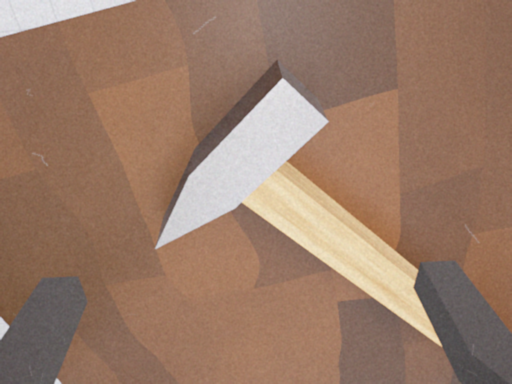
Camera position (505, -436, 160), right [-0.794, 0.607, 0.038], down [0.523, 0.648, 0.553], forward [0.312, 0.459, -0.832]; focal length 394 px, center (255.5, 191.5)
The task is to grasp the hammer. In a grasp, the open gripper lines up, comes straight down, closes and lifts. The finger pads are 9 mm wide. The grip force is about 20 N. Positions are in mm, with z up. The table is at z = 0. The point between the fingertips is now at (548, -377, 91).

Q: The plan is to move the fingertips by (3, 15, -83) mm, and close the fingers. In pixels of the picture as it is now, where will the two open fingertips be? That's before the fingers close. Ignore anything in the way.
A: (166, 168) and (353, 161)

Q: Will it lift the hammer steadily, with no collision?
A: Yes.
